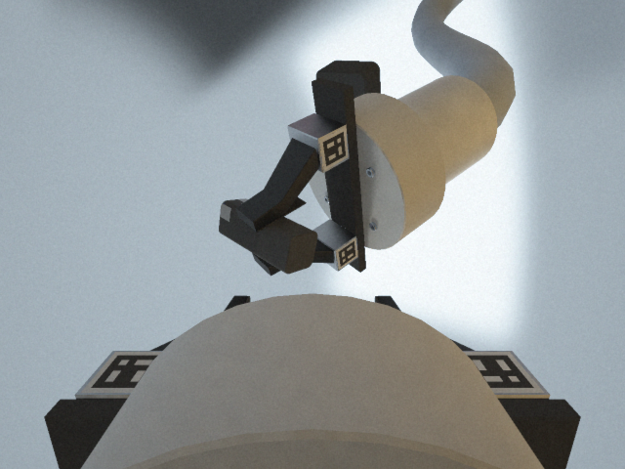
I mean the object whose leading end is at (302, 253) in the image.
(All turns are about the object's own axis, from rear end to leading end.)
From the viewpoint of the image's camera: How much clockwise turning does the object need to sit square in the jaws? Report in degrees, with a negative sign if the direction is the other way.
-27.6
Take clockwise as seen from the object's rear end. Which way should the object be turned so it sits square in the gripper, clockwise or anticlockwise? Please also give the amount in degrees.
Clockwise, 27.6°
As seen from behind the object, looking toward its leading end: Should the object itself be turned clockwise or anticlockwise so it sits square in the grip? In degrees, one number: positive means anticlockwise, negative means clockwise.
-27.6
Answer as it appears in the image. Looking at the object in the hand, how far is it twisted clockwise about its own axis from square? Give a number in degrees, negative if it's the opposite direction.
27.6
